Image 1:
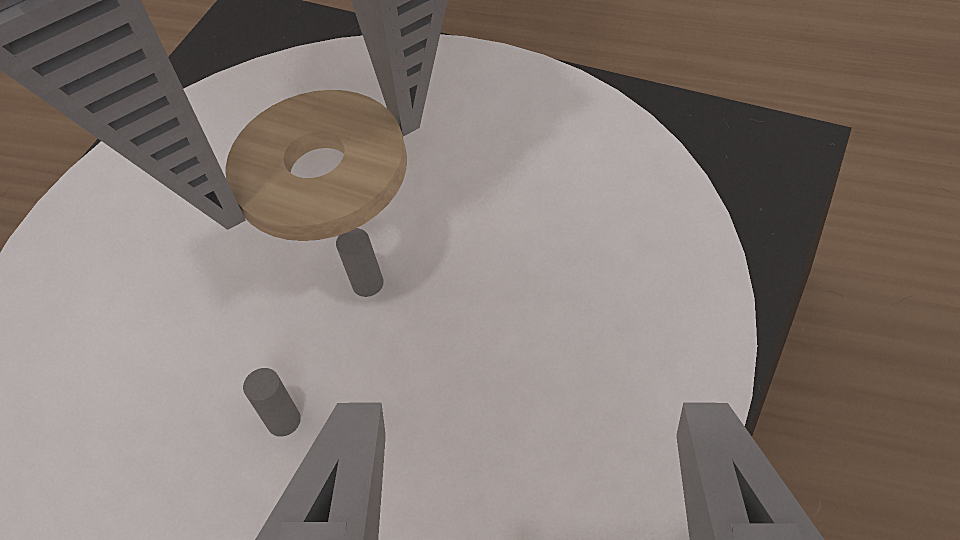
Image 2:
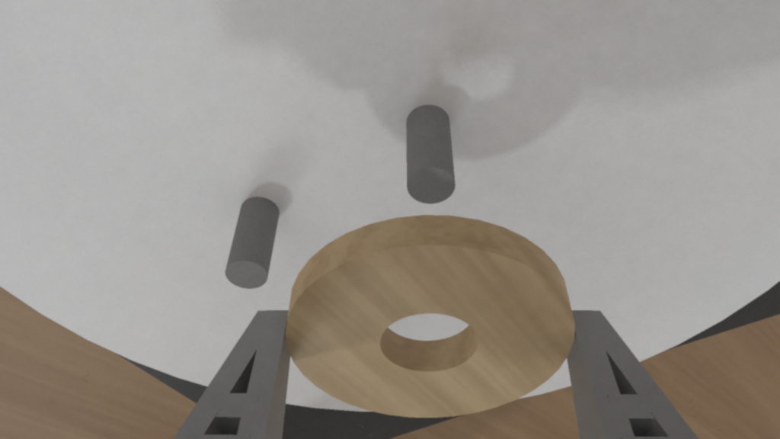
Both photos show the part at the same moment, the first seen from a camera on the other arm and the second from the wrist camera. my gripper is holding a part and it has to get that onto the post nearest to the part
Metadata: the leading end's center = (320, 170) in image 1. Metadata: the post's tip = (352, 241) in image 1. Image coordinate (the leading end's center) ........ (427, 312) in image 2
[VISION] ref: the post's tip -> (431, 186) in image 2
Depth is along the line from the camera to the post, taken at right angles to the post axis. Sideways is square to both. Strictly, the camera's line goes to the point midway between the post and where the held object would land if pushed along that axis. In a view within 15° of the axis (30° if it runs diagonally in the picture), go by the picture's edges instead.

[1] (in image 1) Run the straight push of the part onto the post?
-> Yes. It's lined up and straight, so push it straight on.

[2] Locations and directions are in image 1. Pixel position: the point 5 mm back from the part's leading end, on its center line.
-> (314, 155)

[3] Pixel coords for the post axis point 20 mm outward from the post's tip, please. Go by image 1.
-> (332, 187)

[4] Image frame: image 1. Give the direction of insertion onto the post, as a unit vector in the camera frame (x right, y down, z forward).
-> [0.12, 0.57, 0.81]

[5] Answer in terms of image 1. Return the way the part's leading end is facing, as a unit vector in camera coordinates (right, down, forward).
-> [0.12, 0.57, 0.81]

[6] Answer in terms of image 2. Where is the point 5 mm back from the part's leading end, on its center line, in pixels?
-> (428, 342)

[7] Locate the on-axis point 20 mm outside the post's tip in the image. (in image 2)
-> (435, 276)

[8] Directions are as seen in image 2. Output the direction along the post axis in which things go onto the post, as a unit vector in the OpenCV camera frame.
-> [0.01, -0.70, 0.72]

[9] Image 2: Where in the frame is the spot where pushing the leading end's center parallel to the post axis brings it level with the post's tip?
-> (423, 185)

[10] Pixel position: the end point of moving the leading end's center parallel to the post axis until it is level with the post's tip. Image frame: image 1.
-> (347, 244)
